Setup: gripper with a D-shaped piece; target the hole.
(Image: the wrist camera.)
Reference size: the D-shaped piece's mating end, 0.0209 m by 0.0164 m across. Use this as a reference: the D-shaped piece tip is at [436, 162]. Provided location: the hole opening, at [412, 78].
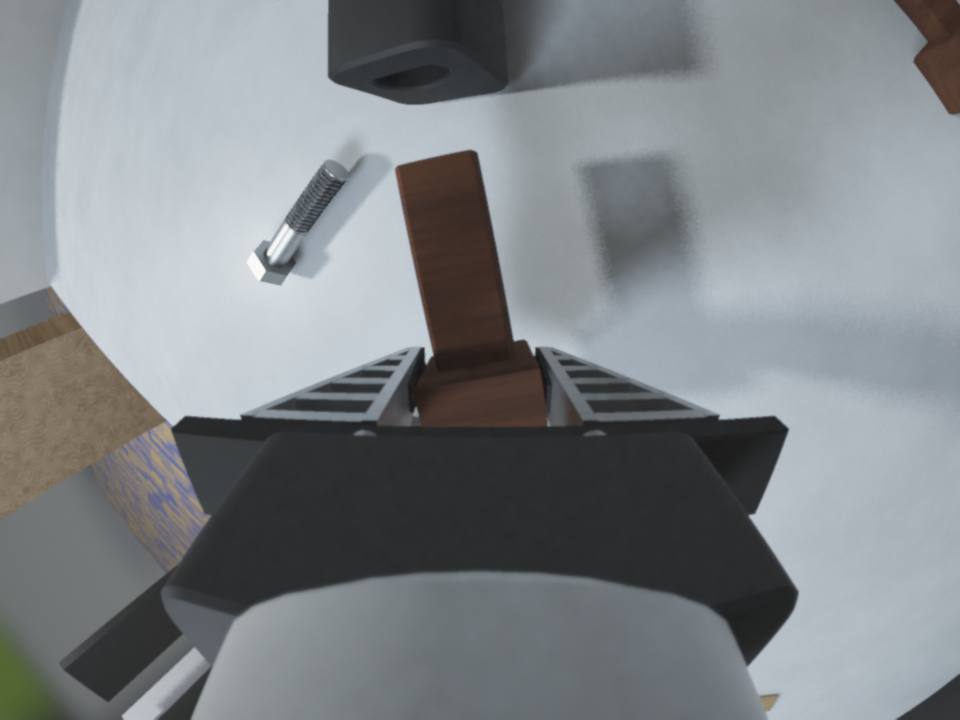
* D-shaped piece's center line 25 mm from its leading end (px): [455, 258]
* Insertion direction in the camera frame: [-0.05, -0.94, -0.34]
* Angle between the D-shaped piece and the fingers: 82°
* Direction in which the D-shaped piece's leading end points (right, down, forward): [-0.19, -0.95, -0.24]
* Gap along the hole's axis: 25.8 mm
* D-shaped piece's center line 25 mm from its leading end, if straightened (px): [442, 259]
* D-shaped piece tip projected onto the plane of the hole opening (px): [431, 67]

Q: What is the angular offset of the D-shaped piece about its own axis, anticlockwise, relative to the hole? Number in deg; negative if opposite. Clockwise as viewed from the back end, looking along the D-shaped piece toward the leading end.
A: -22

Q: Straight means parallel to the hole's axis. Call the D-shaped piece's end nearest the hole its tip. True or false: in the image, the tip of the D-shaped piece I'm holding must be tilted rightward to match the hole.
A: True

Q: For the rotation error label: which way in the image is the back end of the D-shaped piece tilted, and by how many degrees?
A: Right, 7°

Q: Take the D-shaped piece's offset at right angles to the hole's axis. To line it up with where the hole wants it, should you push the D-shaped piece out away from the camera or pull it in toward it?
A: Push out

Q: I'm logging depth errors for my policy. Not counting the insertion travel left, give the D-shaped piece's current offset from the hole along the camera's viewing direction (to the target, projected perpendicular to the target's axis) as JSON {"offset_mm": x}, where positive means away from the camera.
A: {"offset_mm": -8.3}

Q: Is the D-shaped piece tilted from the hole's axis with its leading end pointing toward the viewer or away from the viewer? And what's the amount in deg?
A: 7° away

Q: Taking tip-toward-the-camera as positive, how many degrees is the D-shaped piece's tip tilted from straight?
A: -7 degrees

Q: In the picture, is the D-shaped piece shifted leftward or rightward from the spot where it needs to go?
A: It's shifted rightward.
